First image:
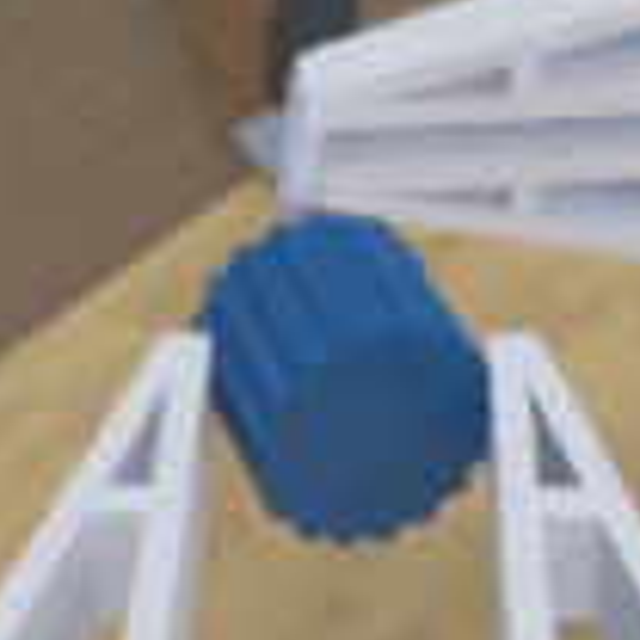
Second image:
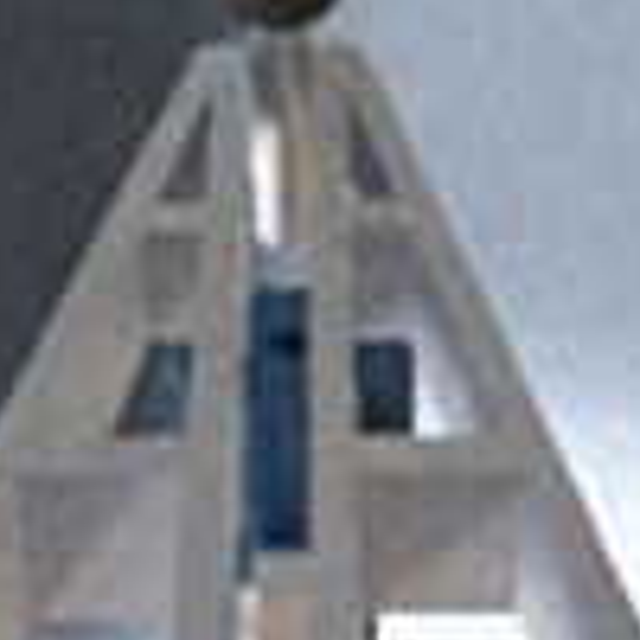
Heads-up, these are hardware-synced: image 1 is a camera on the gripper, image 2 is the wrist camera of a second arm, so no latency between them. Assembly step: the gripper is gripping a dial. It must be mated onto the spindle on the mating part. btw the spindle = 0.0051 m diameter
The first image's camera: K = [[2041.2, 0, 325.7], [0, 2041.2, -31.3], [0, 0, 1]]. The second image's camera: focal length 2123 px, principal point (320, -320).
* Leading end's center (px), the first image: (306, 316)
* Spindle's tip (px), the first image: (300, 222)
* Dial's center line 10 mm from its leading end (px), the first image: (344, 380)
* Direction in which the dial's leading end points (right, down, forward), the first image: [-0.35, -0.41, 0.84]
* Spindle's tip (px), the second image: (284, 224)
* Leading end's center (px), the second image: (292, 342)
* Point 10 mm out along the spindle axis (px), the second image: (286, 299)
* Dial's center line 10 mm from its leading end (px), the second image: (294, 441)
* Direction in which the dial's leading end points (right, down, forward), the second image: [-0.01, -0.98, -0.20]
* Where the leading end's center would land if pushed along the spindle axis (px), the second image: (290, 233)
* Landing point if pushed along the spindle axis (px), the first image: (311, 226)

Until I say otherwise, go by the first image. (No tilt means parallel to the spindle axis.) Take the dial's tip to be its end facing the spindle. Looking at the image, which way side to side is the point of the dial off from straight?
Left

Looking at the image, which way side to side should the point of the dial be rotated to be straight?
Right

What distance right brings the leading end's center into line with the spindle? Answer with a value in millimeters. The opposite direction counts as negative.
-1

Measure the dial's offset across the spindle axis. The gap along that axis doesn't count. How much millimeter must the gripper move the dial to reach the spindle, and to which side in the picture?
1 mm to the left
